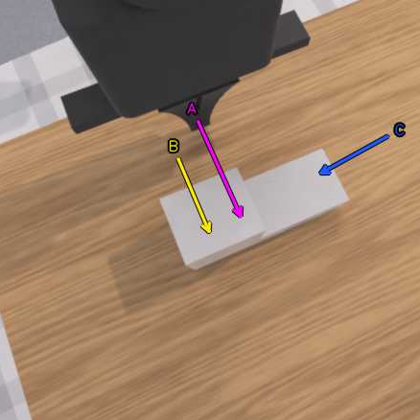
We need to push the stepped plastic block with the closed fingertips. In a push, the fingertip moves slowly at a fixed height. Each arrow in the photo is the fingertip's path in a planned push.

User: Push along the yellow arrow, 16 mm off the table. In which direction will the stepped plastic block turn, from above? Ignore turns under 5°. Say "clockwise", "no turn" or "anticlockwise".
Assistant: anticlockwise
